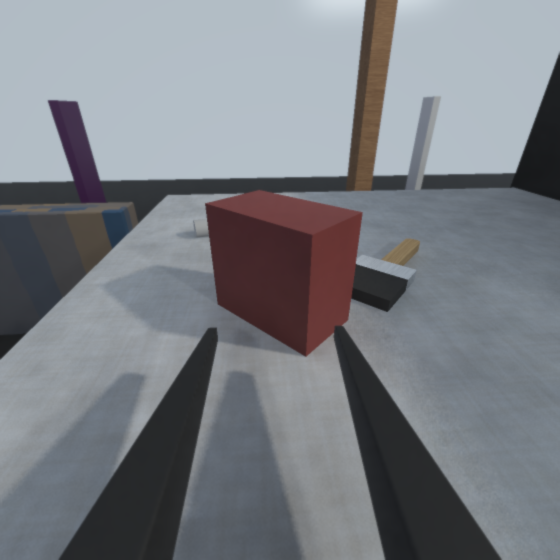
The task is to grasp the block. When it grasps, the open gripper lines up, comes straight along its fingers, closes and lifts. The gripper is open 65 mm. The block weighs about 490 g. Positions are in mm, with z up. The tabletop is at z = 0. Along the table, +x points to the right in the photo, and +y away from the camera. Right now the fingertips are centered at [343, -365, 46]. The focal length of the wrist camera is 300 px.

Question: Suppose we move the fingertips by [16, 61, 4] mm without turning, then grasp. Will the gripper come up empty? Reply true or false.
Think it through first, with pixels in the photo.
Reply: Open fingertips: [253, 274] and [343, 273]
Their height above the table: 51 mm
Way in: a finger hits the block at [344, 269].
Answer: true
